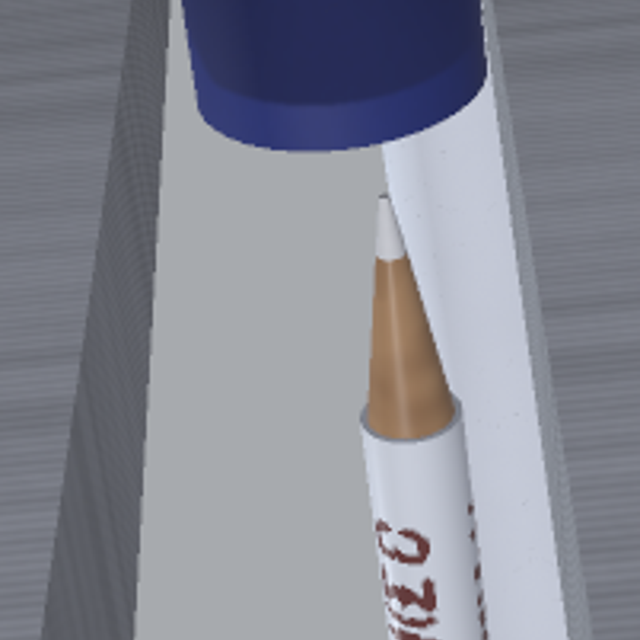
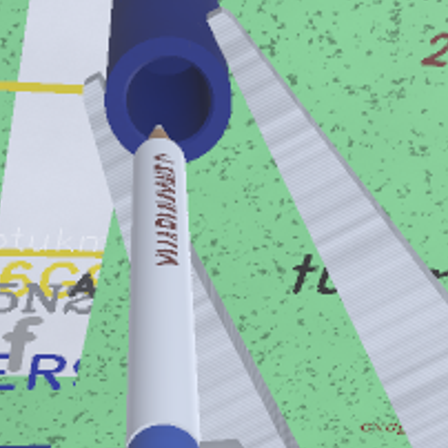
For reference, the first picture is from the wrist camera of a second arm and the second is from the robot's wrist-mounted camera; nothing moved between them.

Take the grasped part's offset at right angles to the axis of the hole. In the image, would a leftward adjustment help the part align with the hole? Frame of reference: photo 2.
No
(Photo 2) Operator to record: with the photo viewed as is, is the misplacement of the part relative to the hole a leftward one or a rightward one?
Leftward
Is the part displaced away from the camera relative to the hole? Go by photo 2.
Yes
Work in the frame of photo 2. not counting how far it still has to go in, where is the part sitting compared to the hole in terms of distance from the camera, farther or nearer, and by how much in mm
farther, 1.3 mm
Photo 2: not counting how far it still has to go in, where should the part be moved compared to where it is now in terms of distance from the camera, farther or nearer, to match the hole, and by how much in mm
nearer, 1.3 mm
